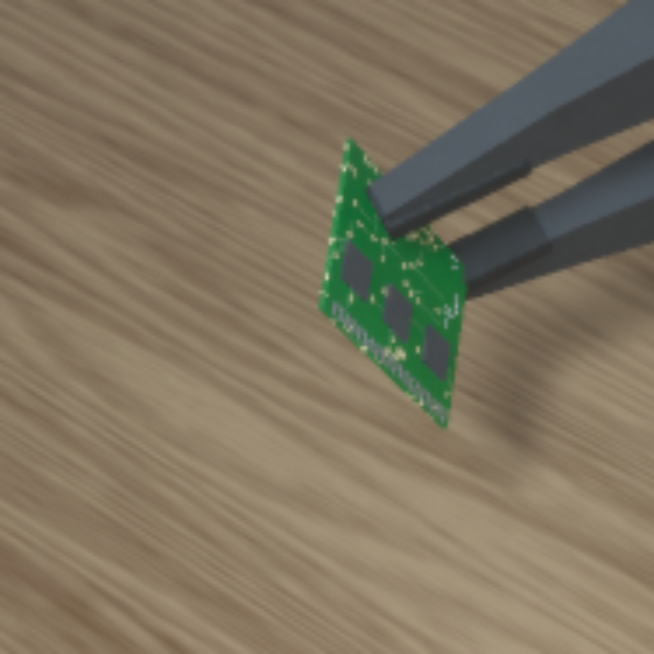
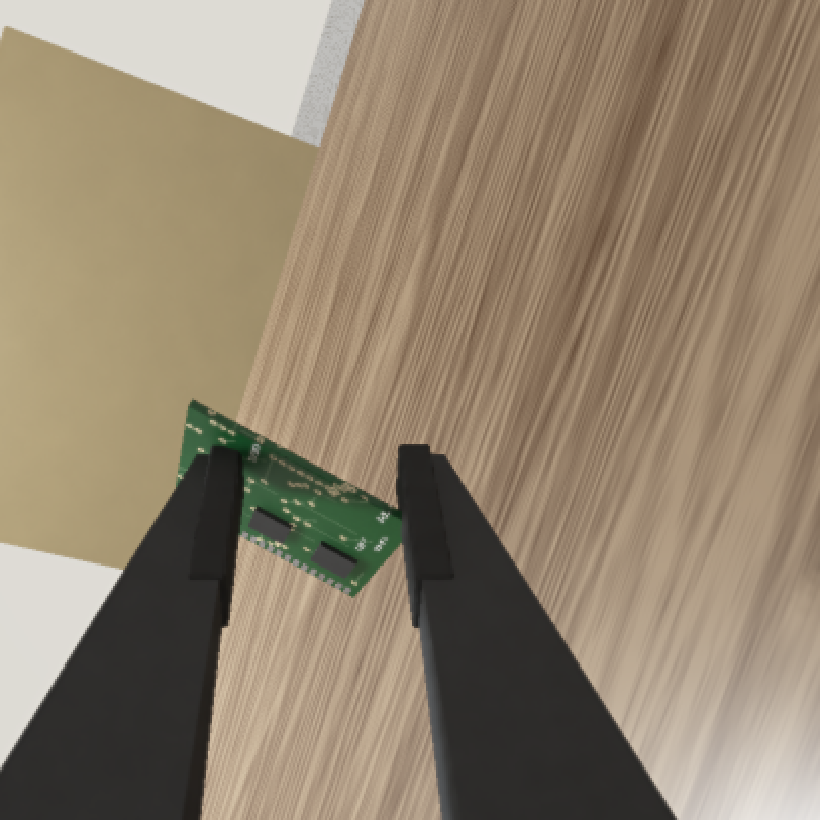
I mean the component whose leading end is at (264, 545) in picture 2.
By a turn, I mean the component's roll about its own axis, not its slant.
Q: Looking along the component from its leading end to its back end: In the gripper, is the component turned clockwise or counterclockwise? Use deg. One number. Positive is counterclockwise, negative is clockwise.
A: 26

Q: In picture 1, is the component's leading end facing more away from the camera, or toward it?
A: toward

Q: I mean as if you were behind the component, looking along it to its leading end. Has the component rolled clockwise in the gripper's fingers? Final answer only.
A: yes

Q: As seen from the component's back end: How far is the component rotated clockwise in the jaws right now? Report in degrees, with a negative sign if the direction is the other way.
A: 26

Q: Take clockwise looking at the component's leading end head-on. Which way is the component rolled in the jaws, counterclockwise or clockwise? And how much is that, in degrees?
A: 26 deg counterclockwise
